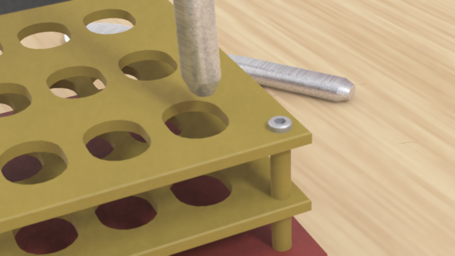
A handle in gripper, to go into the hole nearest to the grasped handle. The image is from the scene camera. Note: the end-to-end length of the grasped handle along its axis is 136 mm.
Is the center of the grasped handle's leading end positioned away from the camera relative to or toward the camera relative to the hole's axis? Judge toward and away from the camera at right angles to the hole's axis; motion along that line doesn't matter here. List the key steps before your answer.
Leading end at x=202, y=91, hole at x=195, y=118
Gap along the axis ≈ 5.4 mm
Pushed straight in, it lands at x=203, y=111
Its miss has a component of 7.0 px away from the camera
Scale that way ≈ 2.06 px/mm
Offset = 7.0 / 2.06 = 3.4 mm
Final answer: away
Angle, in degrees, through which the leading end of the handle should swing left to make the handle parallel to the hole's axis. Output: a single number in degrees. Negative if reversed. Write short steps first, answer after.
Leading end at x=202, y=91
10 mm back along its center line: x=198, y=52
If it were straight, that would be at x=200, y=54
The difference has a component of 1.3 px left
At about 4.25 px/mm, that's 1.3 / 4.25 = 0.3 mm
Its tail end leans asin(0.3 / 10) = 2° that way, so its leading end points right
Final answer: 2
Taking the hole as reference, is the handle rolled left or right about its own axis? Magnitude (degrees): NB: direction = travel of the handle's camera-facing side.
right, 5°
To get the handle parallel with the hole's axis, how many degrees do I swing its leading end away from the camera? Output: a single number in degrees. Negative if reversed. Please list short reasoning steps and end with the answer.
If it were straight, the handle would be seen about 62° from end-on
It's seen about 69° from end-on
Its tail end leans 69 - 62 = 7° away from the camera, so its leading end points toward the camera
Final answer: 7
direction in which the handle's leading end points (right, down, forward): [0.08, 0.92, 0.39]
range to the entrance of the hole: 21.7 cm
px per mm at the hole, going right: 4.2
